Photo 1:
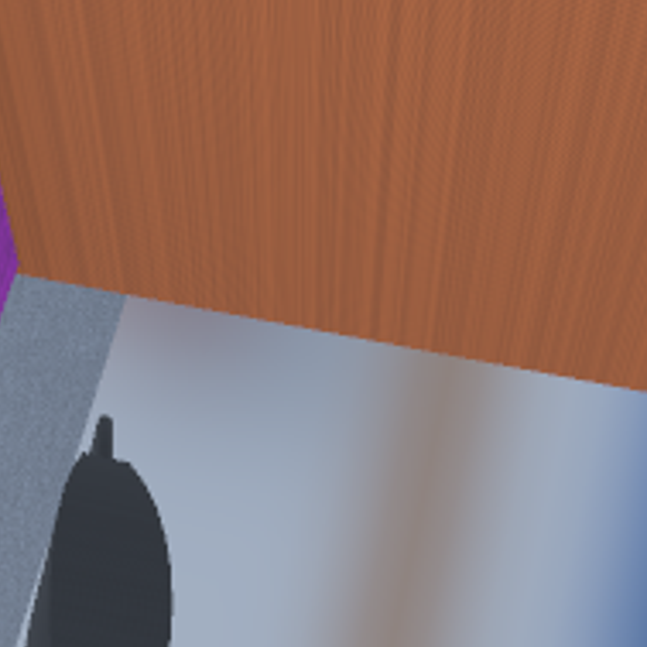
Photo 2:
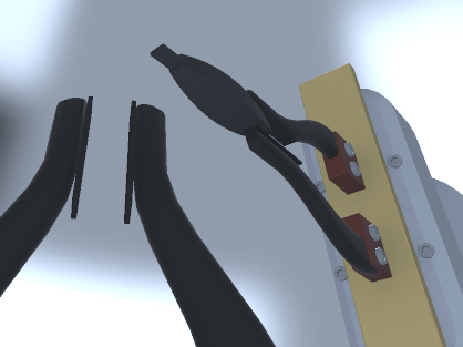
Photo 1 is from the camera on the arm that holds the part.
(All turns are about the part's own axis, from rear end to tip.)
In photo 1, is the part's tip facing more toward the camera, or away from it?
Away
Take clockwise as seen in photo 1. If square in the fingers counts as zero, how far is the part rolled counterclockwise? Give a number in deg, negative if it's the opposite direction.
-9
